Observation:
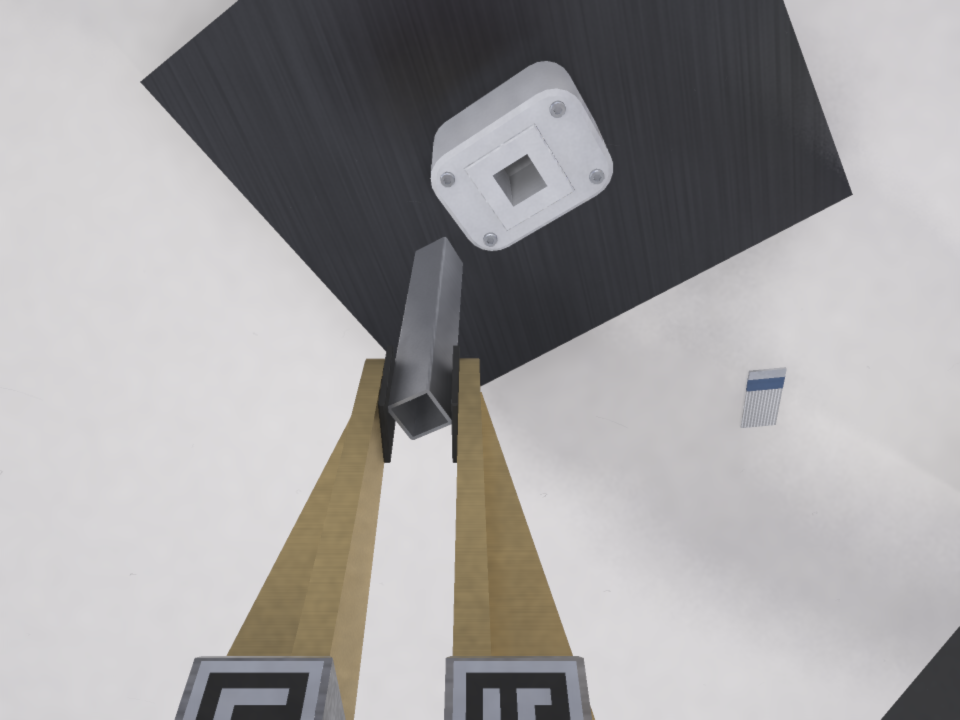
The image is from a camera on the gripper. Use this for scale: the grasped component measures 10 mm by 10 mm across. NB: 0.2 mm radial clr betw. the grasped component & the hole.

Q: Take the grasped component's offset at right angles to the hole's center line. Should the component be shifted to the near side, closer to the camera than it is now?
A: Yes
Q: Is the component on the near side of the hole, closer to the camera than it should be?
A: No
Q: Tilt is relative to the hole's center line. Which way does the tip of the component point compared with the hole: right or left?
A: Right
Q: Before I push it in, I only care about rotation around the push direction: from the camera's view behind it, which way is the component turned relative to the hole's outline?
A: Clockwise
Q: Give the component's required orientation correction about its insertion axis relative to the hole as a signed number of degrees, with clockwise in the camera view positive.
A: -4°
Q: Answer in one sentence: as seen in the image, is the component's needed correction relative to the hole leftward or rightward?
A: Its needed correction is rightward.
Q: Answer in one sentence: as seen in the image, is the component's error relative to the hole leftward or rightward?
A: Its error is leftward.
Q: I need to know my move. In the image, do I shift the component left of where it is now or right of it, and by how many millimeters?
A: Right of it, 22.7 mm
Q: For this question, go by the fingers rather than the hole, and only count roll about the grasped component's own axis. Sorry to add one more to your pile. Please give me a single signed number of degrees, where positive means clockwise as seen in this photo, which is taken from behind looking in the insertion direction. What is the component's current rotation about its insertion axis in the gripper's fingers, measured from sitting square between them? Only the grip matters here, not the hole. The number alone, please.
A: -29
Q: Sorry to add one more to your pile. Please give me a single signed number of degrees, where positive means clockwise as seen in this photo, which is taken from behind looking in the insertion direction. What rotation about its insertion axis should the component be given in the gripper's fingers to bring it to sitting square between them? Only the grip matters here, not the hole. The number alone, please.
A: 29
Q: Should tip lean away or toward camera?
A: toward
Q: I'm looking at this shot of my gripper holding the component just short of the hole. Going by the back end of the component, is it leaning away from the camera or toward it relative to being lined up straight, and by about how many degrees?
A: Toward the camera, 2°
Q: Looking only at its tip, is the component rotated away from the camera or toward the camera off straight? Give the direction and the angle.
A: Away from the camera, 2°
